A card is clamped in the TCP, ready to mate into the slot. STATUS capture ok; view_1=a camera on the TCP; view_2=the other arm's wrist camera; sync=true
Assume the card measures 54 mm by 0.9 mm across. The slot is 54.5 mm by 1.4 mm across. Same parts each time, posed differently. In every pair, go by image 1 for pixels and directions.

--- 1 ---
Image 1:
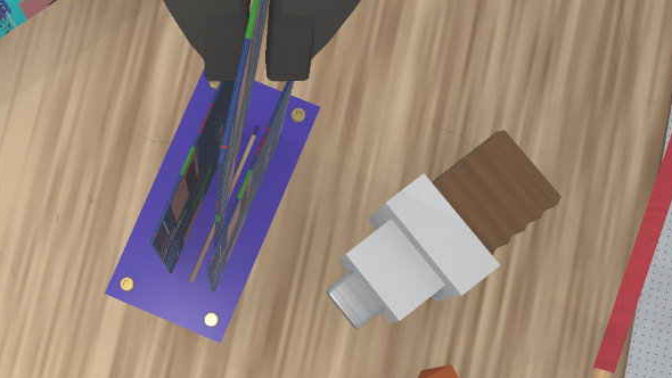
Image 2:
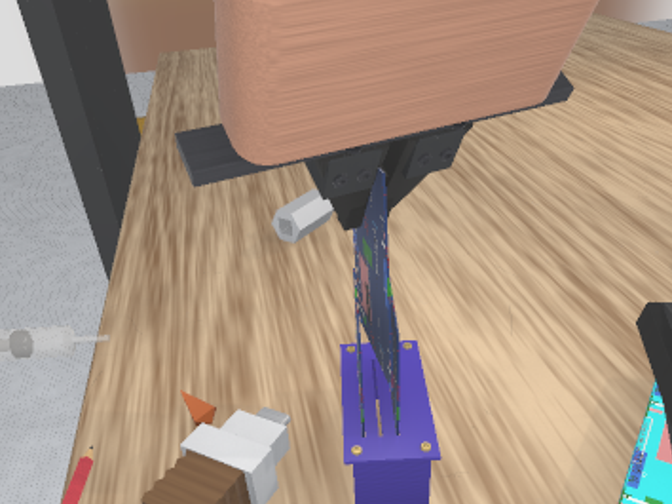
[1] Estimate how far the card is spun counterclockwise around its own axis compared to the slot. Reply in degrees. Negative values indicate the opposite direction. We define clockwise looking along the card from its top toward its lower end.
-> 11
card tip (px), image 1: [236, 154]
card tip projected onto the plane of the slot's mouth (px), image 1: [234, 183]
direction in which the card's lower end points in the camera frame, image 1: [0.00, 0.07, 1.00]

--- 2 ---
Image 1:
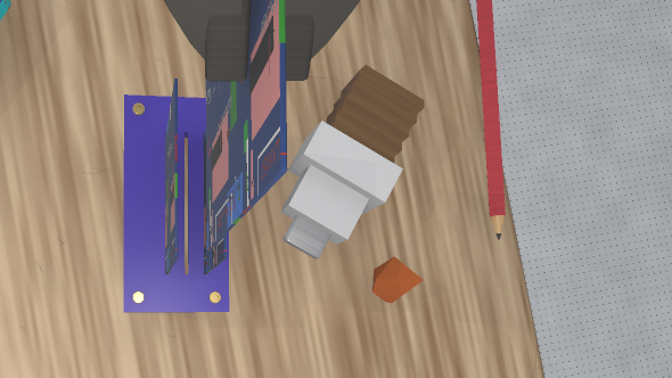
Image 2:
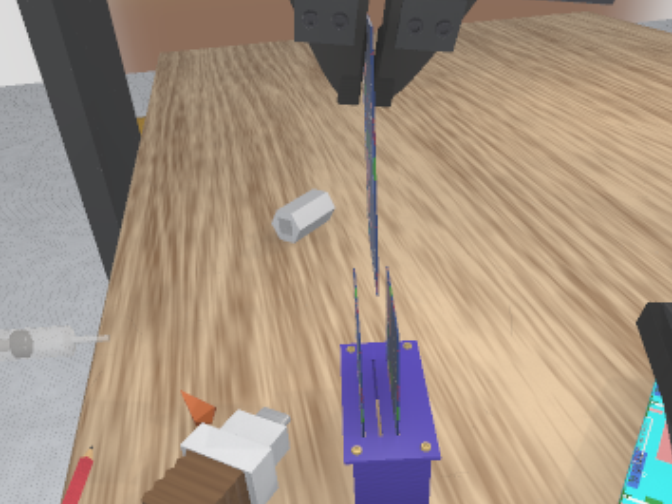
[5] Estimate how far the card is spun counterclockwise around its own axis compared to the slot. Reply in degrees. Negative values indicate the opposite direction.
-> 0
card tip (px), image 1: [207, 152]
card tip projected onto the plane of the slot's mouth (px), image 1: [186, 203]
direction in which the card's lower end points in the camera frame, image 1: [-0.13, 0.06, 0.99]

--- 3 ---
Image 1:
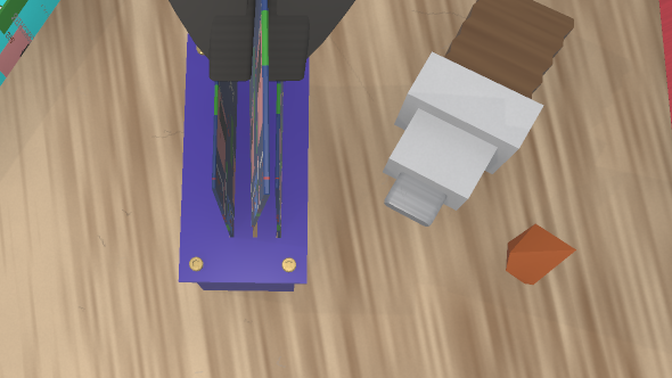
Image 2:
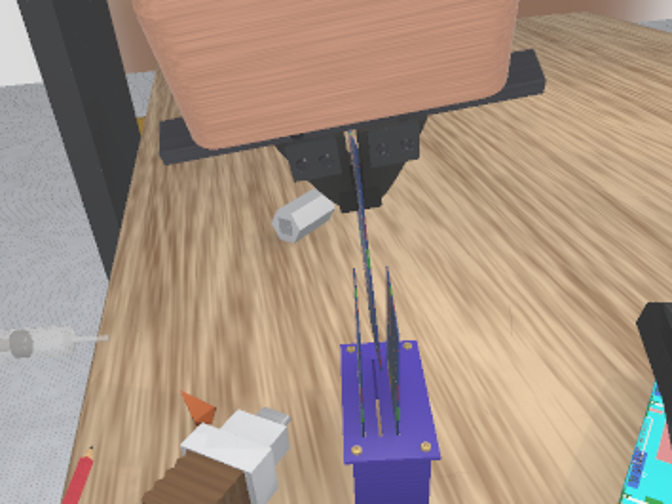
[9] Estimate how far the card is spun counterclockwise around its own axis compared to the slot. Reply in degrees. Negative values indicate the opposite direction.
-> 2
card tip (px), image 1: [251, 127]
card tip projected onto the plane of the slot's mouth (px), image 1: [255, 161]
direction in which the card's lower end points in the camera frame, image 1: [0.04, -0.05, 1.00]

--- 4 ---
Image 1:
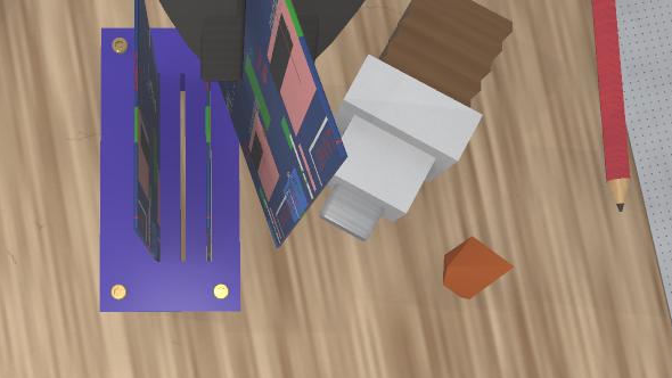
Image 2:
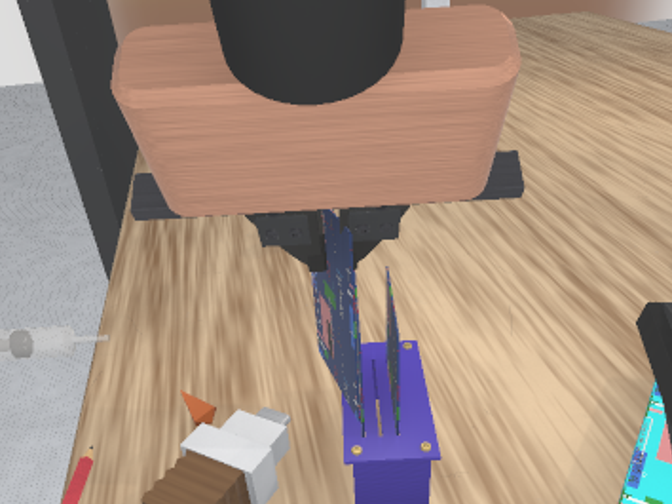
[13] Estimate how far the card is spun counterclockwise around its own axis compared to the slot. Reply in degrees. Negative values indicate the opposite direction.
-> 18
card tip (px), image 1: [245, 154]
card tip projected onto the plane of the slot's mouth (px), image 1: [243, 163]
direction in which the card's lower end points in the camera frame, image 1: [0.00, 0.07, 1.00]

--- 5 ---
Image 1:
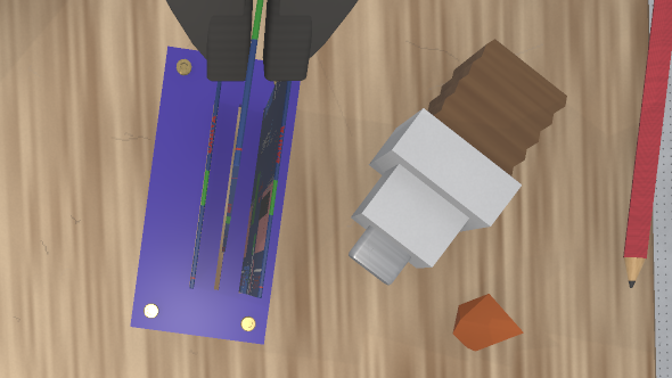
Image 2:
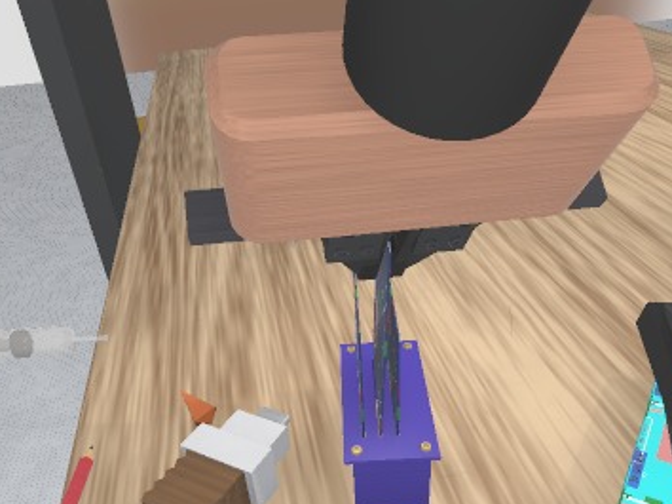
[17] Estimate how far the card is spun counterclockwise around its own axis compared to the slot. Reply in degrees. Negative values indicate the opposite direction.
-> -1
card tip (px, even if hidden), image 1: [237, 154]
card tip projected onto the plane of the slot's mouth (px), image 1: [234, 163]
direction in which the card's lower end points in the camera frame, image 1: [0.00, 0.07, 1.00]
